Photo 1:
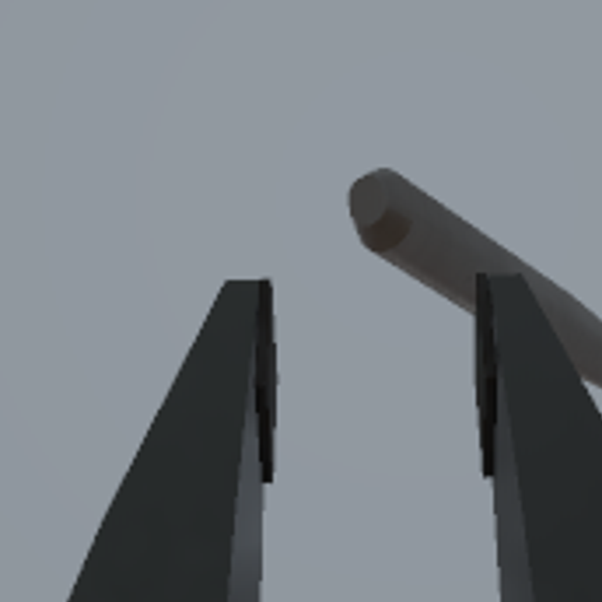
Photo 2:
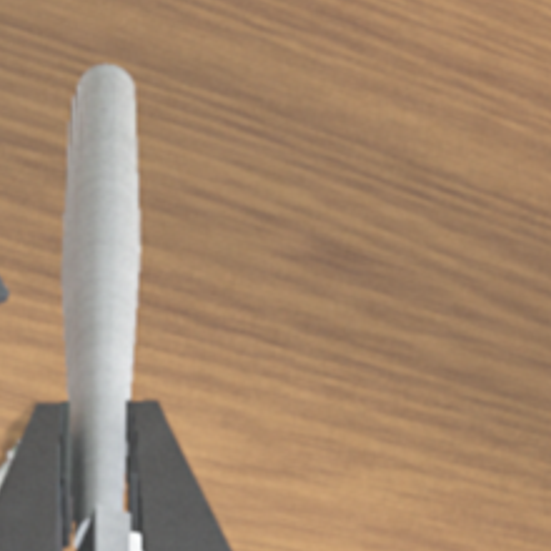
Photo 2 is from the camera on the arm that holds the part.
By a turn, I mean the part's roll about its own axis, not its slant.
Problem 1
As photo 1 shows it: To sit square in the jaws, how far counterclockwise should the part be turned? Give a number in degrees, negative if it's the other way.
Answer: -20.0
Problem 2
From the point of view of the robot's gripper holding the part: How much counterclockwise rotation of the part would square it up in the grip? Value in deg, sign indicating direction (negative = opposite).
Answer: 20.0
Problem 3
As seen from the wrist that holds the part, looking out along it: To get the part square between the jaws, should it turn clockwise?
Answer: No
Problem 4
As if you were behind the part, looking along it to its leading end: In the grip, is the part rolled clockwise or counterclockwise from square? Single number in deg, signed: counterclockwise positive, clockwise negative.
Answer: -20.0
